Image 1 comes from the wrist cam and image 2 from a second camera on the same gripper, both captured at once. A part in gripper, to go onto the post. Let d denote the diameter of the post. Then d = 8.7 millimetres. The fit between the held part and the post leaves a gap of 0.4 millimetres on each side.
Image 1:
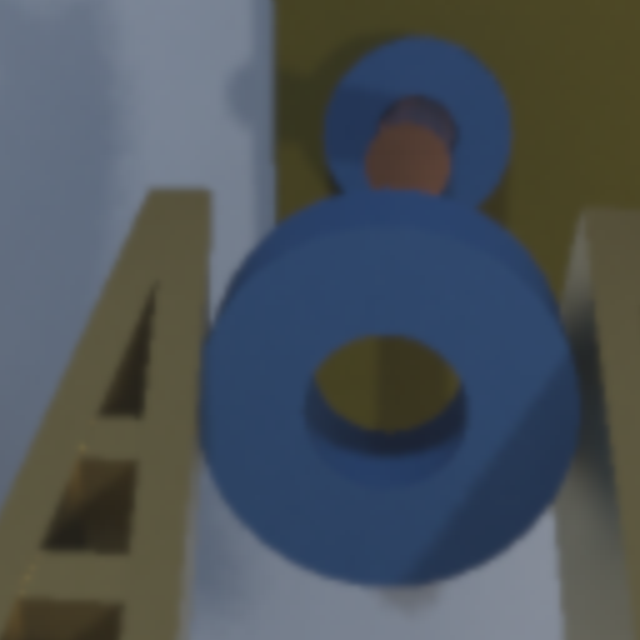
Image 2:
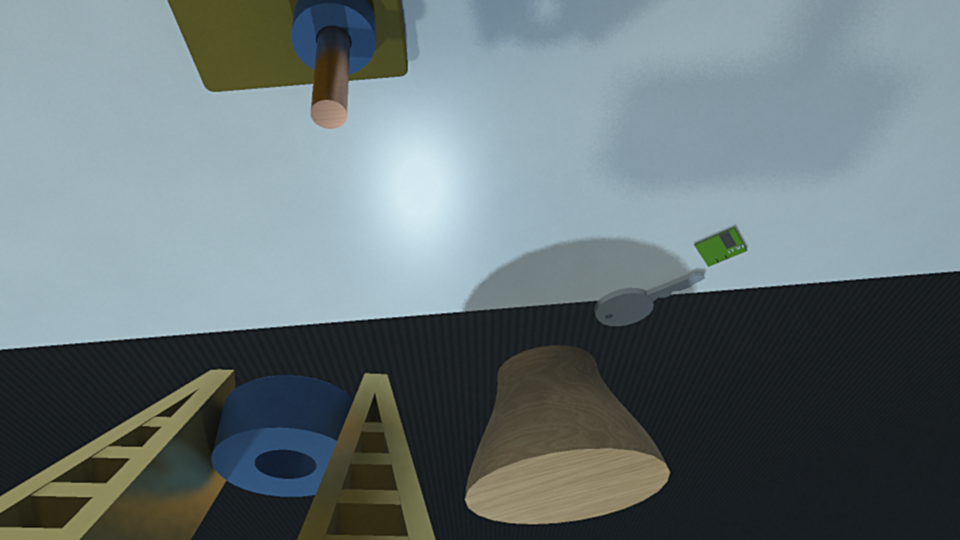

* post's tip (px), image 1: (407, 165)
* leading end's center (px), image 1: (387, 360)
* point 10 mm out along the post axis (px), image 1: (403, 177)
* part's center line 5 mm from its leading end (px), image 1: (386, 387)
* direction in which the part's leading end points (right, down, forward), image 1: [0.09, -0.26, 0.96]
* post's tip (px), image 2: (328, 114)
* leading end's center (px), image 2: (293, 412)
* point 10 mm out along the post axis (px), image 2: (326, 143)
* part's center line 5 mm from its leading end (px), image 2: (289, 440)
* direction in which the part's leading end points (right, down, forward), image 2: [-0.05, -0.72, 0.69]
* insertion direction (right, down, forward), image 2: [-0.09, -0.79, 0.61]
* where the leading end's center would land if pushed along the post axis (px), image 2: (318, 106)
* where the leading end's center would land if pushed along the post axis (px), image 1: (424, 192)
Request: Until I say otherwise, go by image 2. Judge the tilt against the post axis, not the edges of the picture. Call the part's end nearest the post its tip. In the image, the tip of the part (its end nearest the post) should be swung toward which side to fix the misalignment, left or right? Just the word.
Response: left
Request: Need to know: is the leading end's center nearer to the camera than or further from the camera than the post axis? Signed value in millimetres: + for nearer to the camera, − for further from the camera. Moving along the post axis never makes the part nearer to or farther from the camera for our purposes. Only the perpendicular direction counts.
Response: +2.2
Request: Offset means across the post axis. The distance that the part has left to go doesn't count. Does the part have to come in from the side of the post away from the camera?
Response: No
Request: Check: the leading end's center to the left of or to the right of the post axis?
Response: left
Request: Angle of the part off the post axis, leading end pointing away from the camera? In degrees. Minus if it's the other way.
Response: +5
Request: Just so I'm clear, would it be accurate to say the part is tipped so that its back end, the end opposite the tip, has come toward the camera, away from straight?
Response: Yes
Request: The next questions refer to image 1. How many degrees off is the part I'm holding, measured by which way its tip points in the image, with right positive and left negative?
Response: -2°
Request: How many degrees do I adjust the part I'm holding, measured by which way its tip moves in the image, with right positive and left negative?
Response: 2°
